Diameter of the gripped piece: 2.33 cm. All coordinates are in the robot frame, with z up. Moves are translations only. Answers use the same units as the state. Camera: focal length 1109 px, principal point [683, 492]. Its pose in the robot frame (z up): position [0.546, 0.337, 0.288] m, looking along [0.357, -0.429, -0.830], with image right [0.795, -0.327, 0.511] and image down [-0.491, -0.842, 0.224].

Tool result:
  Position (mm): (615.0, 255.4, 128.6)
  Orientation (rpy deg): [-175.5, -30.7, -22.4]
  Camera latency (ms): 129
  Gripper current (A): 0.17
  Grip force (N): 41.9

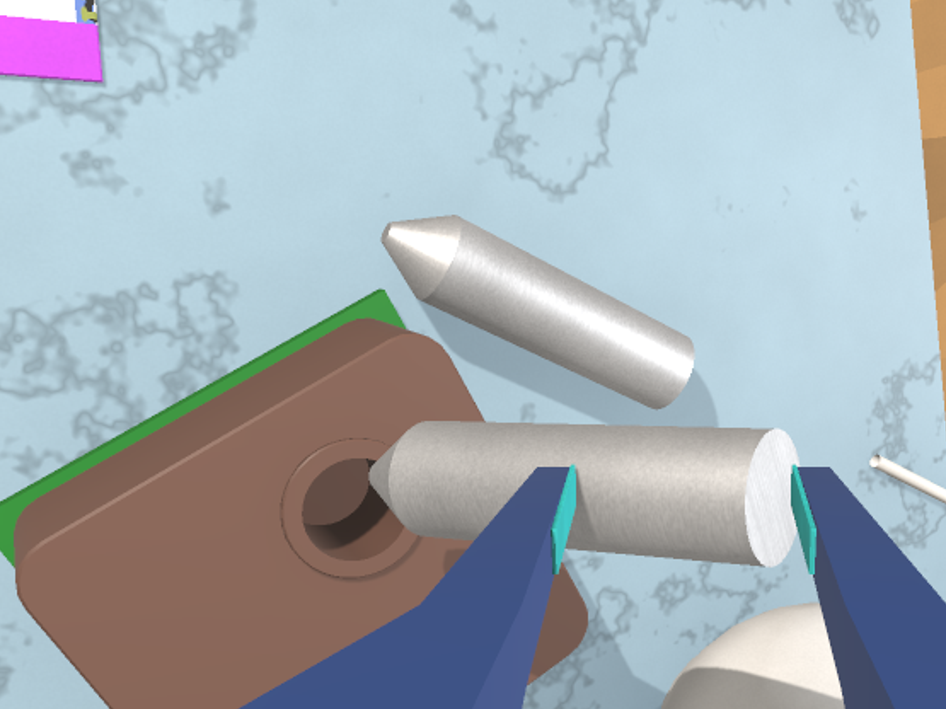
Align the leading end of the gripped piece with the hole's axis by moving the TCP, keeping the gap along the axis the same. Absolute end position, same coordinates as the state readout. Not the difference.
(610.4, 243.6, 128.6)
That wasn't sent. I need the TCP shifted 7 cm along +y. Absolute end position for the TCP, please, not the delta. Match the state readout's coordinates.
(615.0, 325.4, 128.6)
